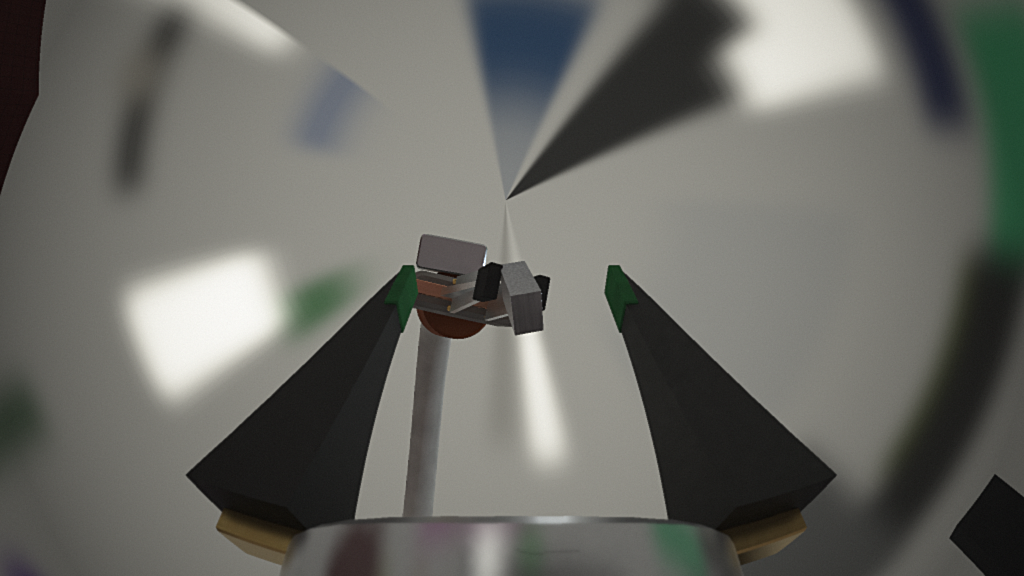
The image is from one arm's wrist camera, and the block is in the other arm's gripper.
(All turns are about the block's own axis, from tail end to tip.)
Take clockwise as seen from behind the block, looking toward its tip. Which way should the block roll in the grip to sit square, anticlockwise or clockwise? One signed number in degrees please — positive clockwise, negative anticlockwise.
-25.3
